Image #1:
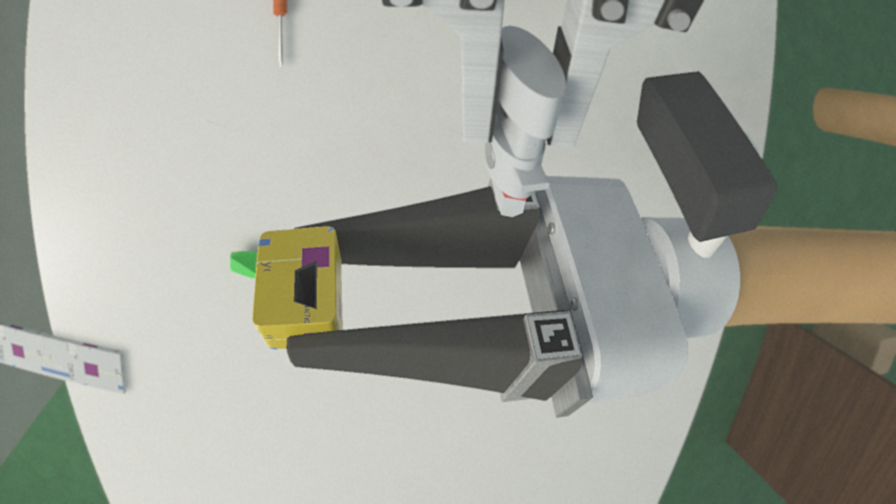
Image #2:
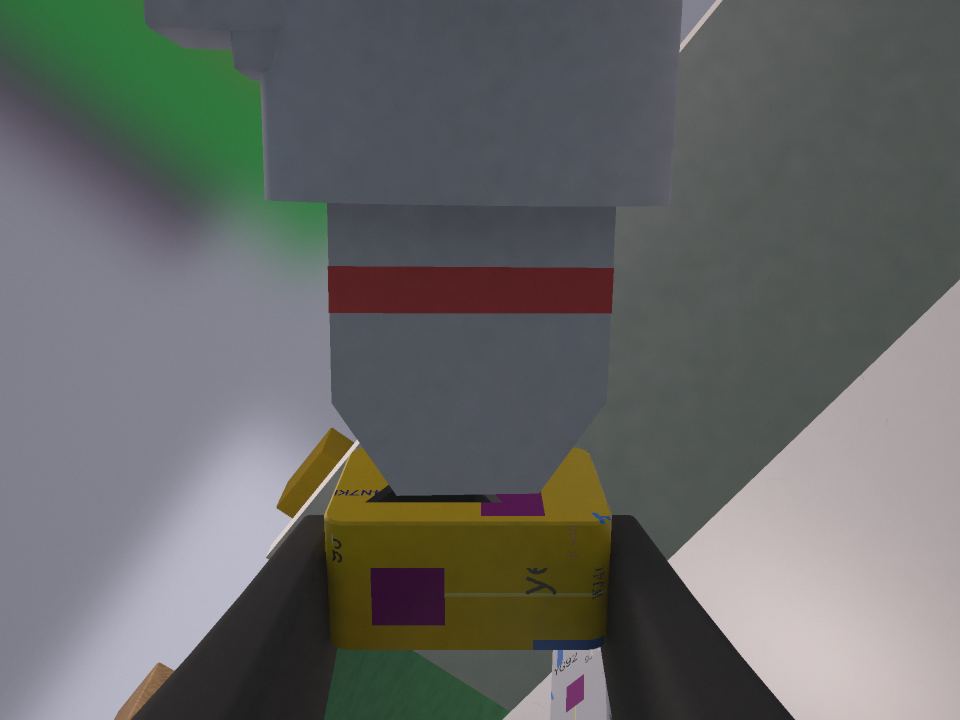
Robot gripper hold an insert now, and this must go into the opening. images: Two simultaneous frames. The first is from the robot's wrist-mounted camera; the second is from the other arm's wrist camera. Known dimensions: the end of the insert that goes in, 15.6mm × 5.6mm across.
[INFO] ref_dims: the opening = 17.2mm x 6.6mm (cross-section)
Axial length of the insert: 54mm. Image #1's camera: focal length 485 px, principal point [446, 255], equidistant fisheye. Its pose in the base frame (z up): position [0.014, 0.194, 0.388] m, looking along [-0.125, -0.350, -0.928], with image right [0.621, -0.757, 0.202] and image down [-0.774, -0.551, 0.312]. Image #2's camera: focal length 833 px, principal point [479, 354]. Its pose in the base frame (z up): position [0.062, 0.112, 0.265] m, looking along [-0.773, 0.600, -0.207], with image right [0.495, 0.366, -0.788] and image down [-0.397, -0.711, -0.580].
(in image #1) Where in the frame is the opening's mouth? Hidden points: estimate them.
[305, 284]
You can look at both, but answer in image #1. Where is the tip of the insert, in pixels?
[503, 206]
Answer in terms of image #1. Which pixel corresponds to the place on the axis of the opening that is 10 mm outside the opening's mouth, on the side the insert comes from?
[300, 269]
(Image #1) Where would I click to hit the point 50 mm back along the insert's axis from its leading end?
[527, 70]
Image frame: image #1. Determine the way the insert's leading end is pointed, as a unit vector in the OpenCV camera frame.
[-0.03, 0.56, 0.83]
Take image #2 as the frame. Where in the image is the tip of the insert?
[466, 485]
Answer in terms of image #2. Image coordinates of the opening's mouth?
[435, 490]
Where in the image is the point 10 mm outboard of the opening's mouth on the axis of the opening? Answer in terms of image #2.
[434, 425]
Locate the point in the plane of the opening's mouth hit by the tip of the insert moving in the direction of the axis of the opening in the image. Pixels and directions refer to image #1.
[490, 257]
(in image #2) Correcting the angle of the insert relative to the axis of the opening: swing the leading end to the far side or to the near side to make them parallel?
far side
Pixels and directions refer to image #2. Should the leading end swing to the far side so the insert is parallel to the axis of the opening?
yes
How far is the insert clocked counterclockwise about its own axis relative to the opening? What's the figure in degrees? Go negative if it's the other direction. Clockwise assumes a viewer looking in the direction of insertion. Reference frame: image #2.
5
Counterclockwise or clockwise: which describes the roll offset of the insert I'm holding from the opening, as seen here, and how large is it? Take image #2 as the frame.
Counterclockwise, 5°.
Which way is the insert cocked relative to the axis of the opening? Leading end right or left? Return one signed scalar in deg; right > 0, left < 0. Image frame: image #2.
-1
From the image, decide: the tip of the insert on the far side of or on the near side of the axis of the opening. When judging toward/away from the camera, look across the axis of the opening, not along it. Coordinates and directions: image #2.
near side
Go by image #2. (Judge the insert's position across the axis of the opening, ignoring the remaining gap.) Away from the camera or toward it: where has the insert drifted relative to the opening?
Toward it
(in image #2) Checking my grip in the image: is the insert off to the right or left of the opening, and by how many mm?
Right, 2.7 mm
